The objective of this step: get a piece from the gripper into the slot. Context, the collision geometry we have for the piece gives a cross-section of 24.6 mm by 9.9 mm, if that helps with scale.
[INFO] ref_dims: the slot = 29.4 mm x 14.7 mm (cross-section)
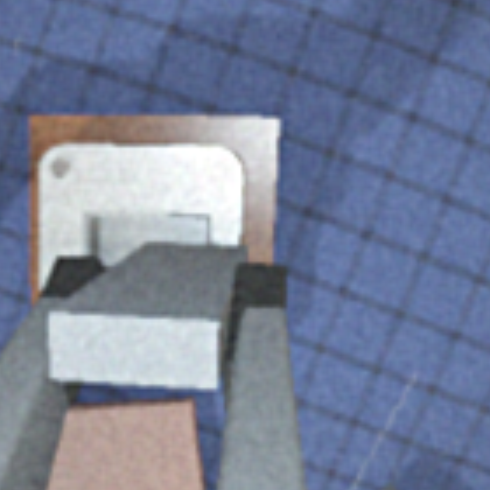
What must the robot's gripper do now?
Move the piece 12.7 mm left and 3.8 mm up in the image. Then slide it straight in.
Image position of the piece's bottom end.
[196, 263]
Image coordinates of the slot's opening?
[145, 246]
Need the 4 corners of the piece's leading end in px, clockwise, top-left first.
[146, 241], [248, 245], [247, 286], [145, 281]
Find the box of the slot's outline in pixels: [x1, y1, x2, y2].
[87, 214, 206, 278]
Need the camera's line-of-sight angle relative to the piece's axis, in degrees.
11 degrees
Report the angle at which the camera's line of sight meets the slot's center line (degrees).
13 degrees
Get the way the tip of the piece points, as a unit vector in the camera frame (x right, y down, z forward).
[0.07, -0.23, 0.97]
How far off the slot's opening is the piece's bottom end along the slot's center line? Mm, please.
Can't tell exactly from nearly end-on: about 0 to 13 mm. A side view would help.
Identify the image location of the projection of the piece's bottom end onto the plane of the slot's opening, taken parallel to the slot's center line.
[197, 262]
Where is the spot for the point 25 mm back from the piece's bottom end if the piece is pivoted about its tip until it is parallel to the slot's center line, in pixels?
[182, 282]
